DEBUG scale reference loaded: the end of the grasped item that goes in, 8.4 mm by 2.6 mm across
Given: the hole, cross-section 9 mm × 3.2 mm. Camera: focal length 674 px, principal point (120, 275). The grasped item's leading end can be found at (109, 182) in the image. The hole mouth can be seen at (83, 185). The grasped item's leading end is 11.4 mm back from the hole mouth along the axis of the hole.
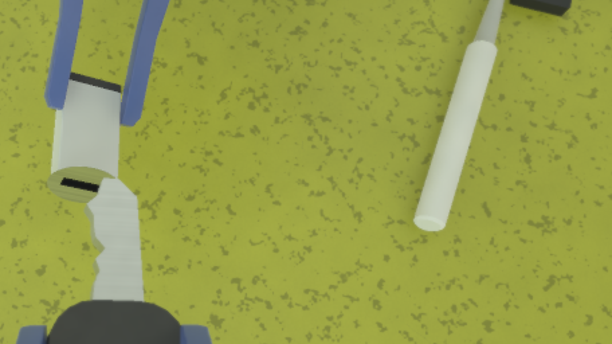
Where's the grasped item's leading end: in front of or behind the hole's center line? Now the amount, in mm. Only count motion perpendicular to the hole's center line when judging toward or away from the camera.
in front, 21.5 mm
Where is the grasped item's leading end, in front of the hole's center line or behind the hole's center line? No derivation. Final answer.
in front
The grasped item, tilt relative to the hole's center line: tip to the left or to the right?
left
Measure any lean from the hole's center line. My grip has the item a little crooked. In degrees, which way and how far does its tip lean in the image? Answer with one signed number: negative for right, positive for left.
5°
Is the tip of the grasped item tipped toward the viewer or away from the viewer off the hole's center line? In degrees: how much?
toward, 2°
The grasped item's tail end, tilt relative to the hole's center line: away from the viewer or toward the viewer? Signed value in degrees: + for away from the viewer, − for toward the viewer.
2
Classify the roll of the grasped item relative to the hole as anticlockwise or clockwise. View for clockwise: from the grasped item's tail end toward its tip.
anticlockwise
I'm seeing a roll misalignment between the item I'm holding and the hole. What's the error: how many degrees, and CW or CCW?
6° CCW
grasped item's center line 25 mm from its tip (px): (116, 330)
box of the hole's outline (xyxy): [59, 177, 107, 193]
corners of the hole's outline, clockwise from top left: (63, 177), (107, 186), (102, 193), (59, 184)
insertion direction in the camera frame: [0.03, -0.92, 0.38]
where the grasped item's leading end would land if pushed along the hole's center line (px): (111, 123)
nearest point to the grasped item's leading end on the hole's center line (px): (80, 237)
